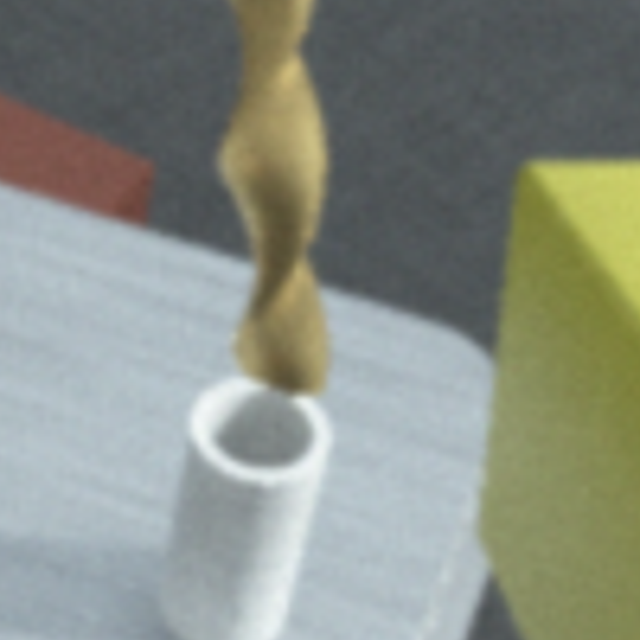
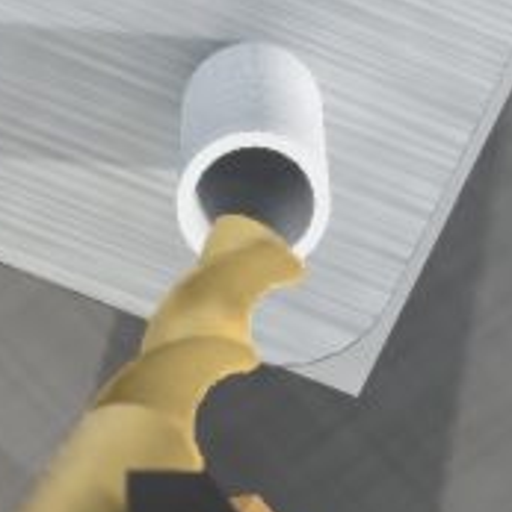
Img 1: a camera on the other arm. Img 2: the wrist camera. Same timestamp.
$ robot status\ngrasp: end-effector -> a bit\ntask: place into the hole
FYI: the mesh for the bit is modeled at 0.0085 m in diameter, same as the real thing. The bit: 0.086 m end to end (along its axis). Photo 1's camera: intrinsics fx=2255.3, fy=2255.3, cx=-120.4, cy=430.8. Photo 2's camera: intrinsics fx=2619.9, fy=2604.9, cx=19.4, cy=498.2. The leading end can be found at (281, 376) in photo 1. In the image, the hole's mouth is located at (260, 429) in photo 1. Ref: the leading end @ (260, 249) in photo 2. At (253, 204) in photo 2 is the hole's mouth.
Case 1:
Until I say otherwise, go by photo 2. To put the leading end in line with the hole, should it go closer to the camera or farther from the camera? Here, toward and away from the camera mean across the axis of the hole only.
Closer
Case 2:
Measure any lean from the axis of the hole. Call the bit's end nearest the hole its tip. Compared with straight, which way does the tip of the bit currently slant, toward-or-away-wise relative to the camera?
Away from the camera
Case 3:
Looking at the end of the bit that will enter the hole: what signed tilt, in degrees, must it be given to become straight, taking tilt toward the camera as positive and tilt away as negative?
4°
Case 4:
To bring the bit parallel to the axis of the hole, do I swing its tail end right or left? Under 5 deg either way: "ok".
Right
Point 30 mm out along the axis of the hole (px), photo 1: (317, 185)
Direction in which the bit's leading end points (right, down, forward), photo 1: [0.15, 0.70, 0.70]
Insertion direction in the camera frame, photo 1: [-0.03, 0.66, 0.75]
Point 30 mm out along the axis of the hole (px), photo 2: (255, 341)
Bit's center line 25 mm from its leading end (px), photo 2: (199, 349)
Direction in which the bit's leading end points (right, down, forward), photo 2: [0.26, -0.37, 0.89]
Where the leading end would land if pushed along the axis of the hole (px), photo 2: (259, 215)
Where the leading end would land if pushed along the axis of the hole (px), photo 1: (267, 437)
